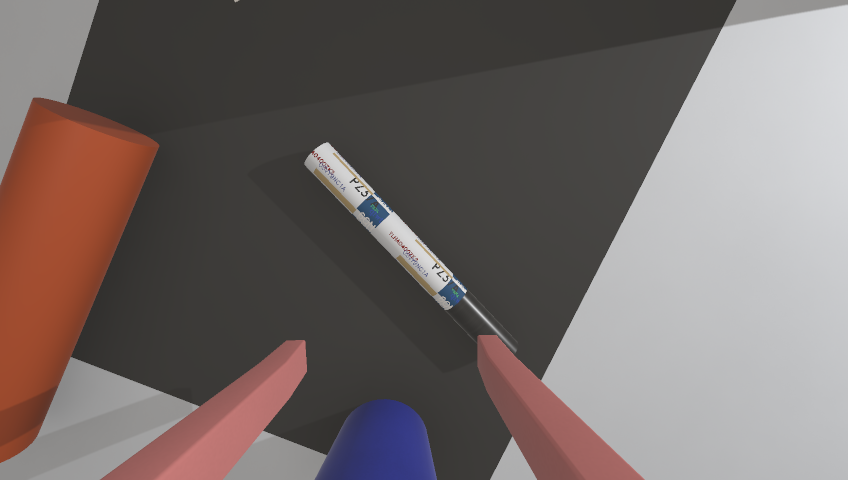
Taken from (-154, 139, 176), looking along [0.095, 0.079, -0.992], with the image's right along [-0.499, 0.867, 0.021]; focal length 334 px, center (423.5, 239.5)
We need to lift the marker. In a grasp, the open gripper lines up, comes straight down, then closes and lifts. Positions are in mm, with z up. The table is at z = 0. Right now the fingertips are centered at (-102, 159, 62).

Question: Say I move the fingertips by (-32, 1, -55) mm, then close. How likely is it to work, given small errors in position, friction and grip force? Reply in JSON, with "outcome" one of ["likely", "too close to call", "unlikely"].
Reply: {"outcome": "too close to call"}

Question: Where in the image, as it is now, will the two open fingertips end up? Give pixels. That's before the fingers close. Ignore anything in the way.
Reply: (371, 255) and (491, 252)
